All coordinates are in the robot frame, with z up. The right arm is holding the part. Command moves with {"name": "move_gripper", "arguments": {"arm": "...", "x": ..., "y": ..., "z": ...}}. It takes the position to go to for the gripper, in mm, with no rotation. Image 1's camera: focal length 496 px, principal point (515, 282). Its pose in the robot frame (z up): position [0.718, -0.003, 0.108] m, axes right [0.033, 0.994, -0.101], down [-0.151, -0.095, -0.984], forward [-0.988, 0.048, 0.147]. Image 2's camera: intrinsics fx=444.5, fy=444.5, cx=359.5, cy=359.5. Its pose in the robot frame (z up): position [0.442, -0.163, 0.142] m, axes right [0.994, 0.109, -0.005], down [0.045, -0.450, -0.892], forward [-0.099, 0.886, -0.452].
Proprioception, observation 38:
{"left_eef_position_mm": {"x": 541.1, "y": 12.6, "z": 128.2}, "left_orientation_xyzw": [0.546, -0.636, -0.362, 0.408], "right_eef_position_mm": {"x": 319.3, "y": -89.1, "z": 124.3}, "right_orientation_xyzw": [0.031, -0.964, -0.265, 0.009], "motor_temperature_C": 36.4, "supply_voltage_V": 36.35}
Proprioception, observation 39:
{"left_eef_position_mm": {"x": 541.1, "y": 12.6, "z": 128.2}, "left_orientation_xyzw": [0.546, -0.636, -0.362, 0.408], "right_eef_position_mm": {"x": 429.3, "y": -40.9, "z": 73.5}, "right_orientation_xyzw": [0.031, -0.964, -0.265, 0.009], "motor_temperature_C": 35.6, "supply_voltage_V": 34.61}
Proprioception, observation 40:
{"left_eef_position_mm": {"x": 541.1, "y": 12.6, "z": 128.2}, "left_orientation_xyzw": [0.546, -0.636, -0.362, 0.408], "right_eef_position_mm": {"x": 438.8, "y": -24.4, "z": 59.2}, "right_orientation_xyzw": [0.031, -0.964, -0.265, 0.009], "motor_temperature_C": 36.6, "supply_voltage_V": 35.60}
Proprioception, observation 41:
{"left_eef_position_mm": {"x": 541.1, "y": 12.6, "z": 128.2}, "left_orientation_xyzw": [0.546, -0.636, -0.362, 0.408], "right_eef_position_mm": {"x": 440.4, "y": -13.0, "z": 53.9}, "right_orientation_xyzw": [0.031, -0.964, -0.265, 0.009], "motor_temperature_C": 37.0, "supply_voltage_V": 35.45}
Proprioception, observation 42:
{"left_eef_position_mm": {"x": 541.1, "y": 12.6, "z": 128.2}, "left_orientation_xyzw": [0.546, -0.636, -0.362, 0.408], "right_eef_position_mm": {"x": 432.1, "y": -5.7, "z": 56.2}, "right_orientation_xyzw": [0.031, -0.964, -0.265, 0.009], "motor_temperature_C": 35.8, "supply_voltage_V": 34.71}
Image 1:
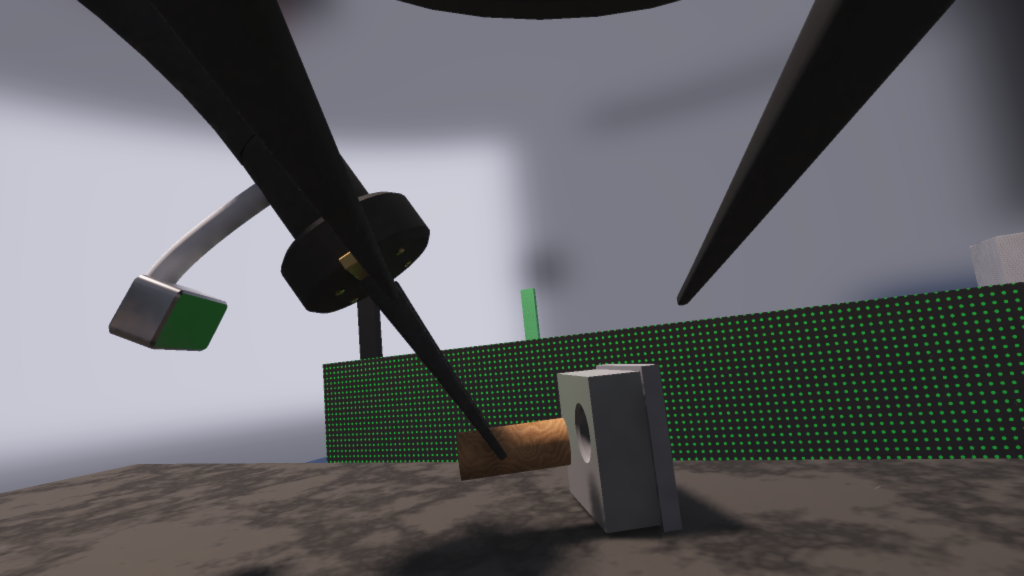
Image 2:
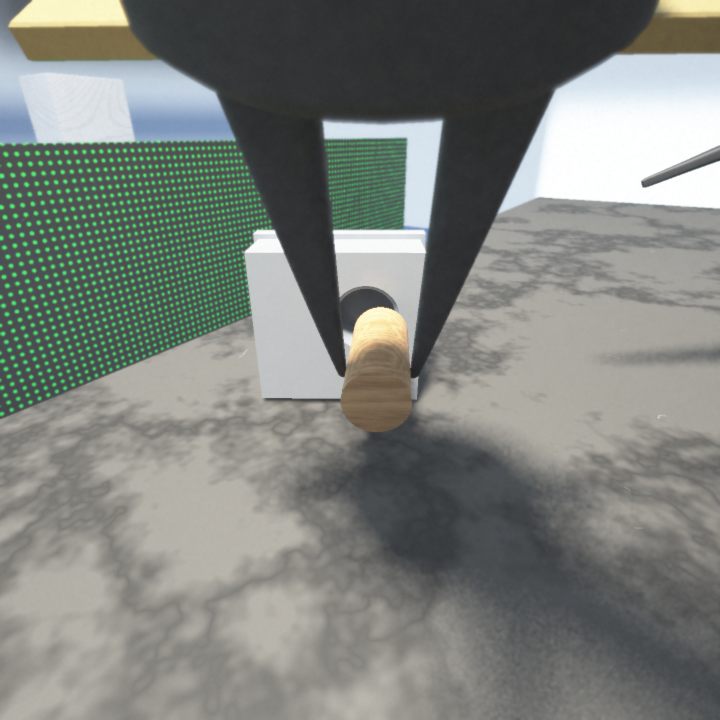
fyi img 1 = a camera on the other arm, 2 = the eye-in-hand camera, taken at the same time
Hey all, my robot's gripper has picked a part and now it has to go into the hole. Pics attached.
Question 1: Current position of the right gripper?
{"x": 432.1, "y": -5.7, "z": 56.2}
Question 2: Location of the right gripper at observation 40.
{"x": 438.8, "y": -24.4, "z": 59.2}
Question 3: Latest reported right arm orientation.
[0.031, -0.964, -0.265, 0.009]
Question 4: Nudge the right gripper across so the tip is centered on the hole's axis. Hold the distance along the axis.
{"name": "move_gripper", "arguments": {"arm": "right", "x": 424.9, "y": -6.3, "z": 58.6}}
